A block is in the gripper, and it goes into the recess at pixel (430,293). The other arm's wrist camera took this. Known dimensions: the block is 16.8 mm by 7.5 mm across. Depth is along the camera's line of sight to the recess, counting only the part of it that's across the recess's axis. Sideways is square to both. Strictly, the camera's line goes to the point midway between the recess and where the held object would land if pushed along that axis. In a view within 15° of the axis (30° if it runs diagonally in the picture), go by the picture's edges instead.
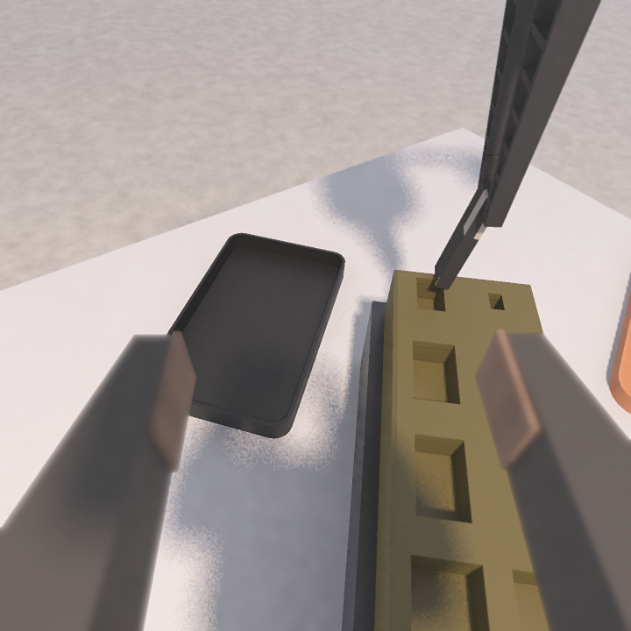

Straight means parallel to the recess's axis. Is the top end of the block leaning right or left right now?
Right
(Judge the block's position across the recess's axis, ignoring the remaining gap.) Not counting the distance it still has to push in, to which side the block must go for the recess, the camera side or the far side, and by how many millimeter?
To the camera side, 12.4 mm.
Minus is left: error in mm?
2.7 mm
